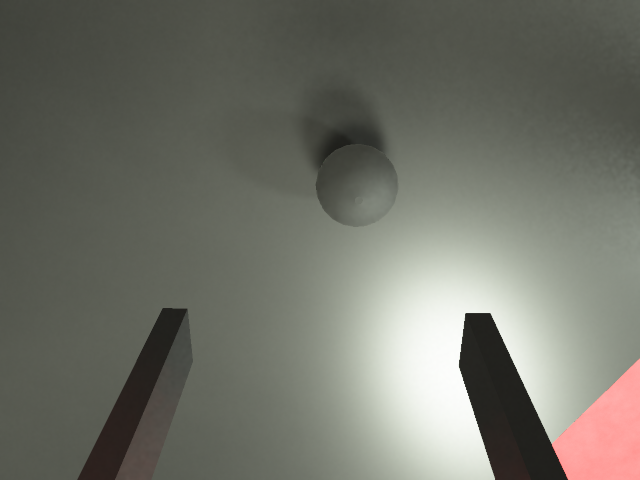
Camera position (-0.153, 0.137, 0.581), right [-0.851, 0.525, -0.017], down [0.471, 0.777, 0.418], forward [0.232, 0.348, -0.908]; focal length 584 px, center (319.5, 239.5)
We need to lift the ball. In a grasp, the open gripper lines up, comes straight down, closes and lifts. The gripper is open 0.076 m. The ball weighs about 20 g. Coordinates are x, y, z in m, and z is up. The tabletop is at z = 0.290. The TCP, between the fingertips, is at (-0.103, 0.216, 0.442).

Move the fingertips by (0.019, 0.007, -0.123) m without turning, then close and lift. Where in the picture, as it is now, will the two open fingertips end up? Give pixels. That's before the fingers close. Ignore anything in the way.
(224, 216) and (380, 218)

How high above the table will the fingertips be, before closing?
0.028 m

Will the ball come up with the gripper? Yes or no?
No

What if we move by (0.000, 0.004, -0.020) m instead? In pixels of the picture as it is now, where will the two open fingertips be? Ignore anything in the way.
(213, 306) and (453, 310)

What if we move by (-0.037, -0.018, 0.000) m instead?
(263, 218) and (559, 222)

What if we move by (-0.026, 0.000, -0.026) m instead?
(275, 248) and (519, 252)

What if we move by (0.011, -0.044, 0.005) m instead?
(46, 236) and (346, 240)

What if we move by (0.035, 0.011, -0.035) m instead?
(152, 342) and (364, 346)

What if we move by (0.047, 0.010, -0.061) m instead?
(146, 315) and (335, 318)

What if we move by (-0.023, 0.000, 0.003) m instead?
(257, 300) and (539, 305)

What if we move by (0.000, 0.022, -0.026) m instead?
(247, 336) and (473, 339)
